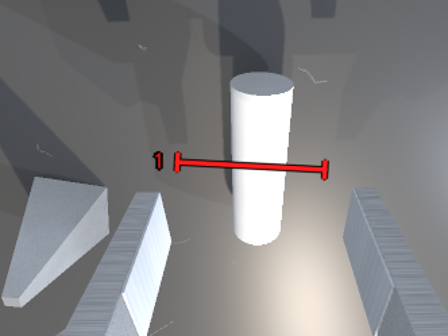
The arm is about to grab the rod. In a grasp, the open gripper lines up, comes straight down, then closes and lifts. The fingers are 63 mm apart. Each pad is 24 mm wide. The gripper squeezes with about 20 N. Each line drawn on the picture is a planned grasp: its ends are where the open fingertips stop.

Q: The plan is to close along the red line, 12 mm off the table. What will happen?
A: It's held firmly, and lifts cleanly.
